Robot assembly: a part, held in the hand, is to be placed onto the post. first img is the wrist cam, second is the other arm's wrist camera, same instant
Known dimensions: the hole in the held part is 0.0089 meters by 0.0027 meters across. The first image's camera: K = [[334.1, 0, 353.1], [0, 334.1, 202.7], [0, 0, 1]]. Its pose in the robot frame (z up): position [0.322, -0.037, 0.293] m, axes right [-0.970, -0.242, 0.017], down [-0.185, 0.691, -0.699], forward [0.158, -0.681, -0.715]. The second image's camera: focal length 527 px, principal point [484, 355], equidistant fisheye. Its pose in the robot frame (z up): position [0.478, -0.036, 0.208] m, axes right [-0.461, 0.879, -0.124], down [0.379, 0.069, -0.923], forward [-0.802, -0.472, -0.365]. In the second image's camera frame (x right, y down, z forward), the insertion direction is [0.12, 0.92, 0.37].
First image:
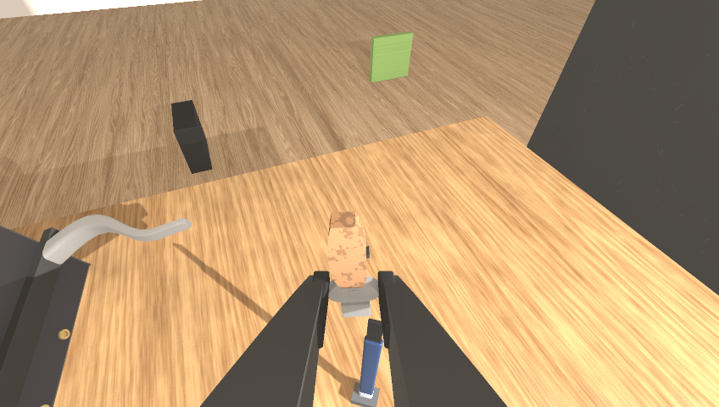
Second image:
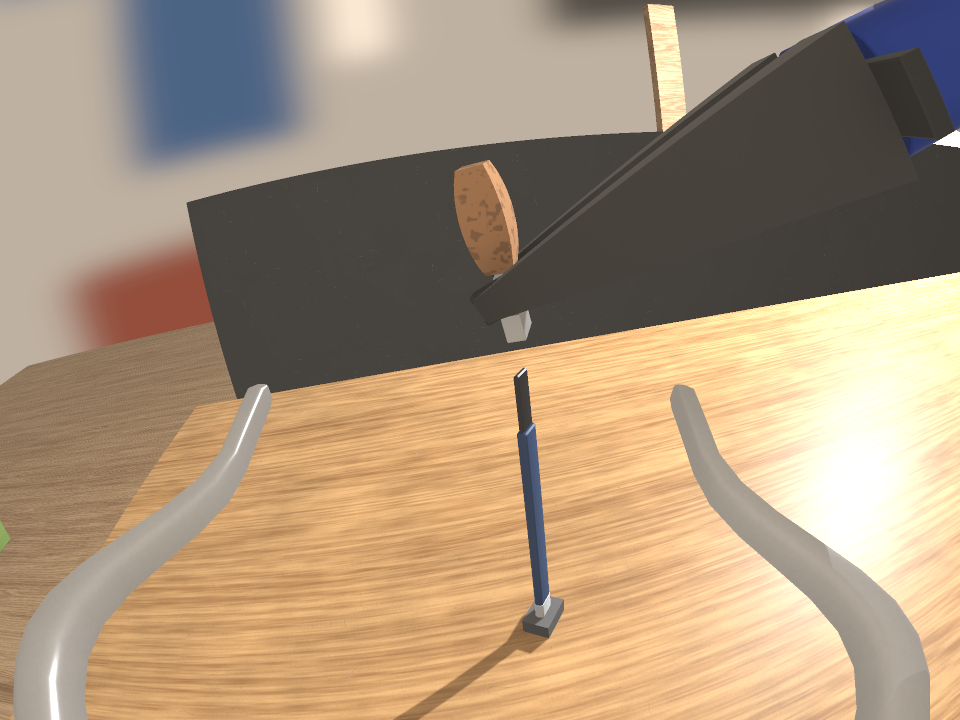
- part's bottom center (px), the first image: [356, 310]
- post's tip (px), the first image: [376, 321]
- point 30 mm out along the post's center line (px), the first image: [380, 290]
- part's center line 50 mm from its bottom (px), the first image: [344, 229]
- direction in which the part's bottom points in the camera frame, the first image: [0.09, 0.78, 0.62]
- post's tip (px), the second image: [520, 371]
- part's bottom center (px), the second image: [519, 333]
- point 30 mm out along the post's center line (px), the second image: [511, 289]
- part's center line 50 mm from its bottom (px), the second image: [476, 181]
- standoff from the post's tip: 18 mm
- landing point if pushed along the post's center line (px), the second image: [525, 384]
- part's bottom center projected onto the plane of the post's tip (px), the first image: [356, 328]
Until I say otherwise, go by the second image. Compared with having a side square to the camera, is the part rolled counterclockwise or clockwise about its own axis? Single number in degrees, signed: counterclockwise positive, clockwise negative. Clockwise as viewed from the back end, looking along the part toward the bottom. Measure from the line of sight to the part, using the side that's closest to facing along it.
-15
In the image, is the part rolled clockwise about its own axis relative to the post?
no
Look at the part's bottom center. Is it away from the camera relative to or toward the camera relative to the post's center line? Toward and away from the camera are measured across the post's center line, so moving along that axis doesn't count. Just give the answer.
toward
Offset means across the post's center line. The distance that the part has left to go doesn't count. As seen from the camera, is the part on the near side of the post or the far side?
near
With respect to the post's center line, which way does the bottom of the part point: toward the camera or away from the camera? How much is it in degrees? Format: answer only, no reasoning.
away, 5°
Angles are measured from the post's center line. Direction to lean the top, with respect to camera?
Away from the camera.
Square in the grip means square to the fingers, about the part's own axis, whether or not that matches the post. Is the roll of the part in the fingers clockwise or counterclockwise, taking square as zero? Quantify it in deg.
0°
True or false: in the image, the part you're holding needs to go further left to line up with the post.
True
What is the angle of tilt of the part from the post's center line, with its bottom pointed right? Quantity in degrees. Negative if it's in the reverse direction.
9
